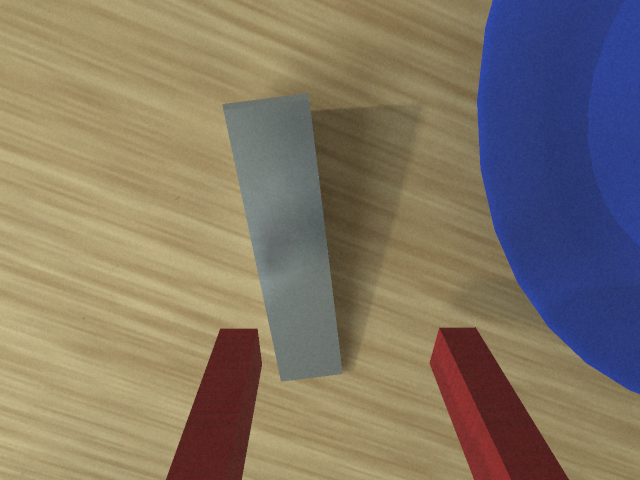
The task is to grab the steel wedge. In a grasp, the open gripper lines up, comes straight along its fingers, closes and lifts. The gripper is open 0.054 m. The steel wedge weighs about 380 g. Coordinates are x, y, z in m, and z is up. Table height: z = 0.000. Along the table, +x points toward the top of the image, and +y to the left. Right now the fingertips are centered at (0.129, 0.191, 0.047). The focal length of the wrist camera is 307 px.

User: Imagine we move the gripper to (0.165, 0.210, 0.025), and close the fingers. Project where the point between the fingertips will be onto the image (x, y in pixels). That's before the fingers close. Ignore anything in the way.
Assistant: (289, 222)

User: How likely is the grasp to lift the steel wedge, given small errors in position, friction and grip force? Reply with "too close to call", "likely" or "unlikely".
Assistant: unlikely
